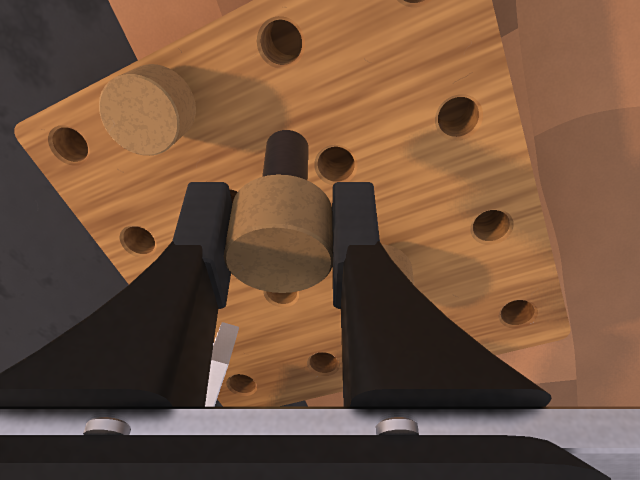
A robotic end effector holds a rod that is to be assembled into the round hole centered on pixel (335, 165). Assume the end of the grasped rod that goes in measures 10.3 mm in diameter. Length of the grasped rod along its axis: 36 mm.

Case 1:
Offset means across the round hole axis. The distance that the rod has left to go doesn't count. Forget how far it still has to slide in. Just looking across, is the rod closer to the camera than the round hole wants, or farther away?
closer

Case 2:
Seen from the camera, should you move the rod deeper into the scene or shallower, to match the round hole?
Deeper

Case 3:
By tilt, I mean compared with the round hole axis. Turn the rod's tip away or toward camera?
away

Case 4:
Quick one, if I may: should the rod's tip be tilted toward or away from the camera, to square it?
Away

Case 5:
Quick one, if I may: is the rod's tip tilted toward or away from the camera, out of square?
Toward

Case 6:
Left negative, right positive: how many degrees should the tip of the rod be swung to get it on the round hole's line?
10°

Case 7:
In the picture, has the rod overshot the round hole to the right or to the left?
It has overshot to the left.

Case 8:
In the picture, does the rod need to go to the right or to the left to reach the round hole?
It needs to go to the right.

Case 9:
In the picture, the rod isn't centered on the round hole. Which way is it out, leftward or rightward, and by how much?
Leftward, 13.9 mm
